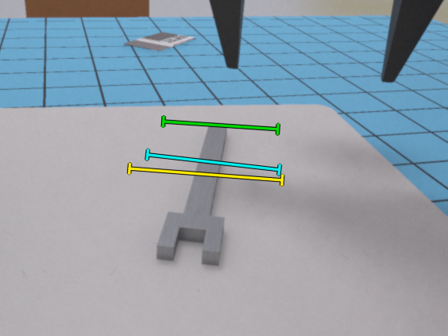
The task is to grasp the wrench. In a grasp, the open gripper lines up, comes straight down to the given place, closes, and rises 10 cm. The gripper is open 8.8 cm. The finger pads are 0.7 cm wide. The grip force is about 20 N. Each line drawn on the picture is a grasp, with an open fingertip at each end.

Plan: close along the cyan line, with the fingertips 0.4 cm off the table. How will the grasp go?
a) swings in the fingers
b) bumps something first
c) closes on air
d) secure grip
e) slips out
d
